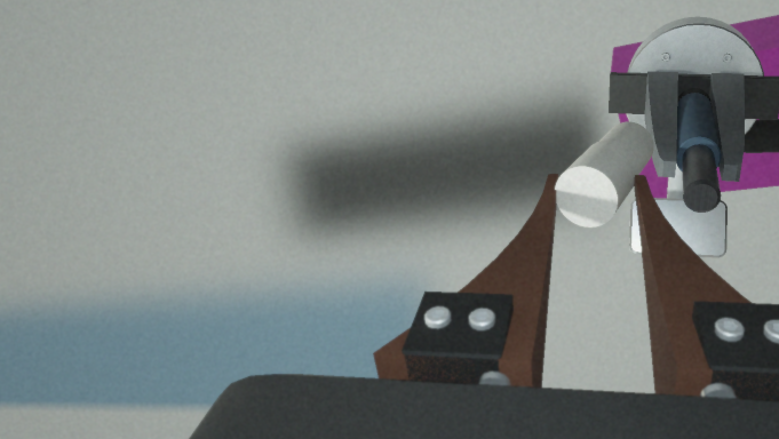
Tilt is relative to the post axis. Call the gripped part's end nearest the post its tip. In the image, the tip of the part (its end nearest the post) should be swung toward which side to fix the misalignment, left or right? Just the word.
left
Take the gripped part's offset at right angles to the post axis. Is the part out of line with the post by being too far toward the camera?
Yes
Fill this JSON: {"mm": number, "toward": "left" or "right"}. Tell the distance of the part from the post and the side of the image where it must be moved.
{"mm": 25.9, "toward": "right"}
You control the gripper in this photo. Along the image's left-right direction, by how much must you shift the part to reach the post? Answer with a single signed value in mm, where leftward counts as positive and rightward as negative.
-25.9 mm
